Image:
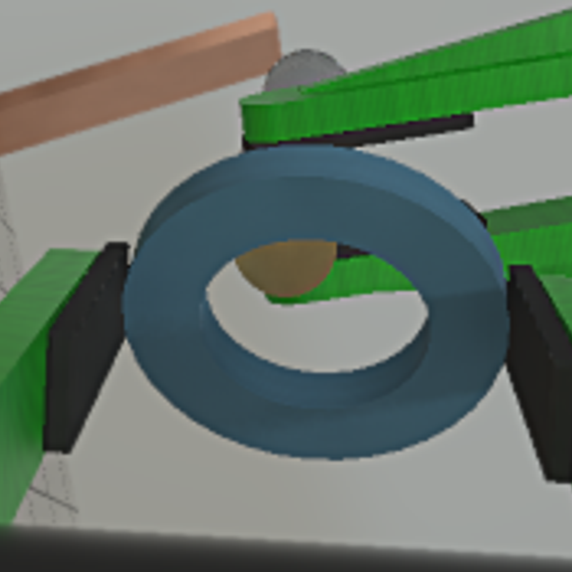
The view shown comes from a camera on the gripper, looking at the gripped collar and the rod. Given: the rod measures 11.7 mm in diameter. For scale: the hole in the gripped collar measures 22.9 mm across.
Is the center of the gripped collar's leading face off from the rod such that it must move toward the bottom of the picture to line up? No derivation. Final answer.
No
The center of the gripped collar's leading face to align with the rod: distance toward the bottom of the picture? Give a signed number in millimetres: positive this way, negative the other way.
-1.0
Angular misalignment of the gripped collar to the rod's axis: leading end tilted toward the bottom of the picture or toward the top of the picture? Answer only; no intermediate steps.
Up
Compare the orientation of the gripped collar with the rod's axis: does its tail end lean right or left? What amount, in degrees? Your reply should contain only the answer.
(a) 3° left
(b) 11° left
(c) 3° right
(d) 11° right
a
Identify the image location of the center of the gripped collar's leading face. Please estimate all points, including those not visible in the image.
(317, 292)
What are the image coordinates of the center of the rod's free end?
(284, 245)
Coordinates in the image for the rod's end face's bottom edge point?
(284, 297)
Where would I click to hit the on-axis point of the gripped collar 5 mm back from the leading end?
(314, 328)
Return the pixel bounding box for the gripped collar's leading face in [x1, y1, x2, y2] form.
[132, 142, 506, 422]
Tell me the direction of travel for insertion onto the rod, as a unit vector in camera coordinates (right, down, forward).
[0.02, -0.05, 1.00]
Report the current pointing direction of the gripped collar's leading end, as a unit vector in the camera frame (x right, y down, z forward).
[0.08, -0.51, 0.86]
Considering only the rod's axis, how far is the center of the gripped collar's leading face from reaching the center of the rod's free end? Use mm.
Unclear from nearly end-on: about 0 to 17 mm. A side view would help.
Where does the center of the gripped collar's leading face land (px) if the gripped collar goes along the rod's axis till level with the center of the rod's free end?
(319, 254)
